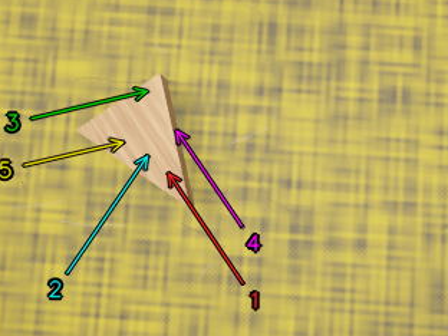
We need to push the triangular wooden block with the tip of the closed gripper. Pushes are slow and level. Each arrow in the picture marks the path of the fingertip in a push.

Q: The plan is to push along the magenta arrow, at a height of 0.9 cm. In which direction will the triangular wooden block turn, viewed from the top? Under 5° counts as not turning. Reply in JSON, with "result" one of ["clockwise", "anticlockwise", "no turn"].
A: {"result": "no turn"}
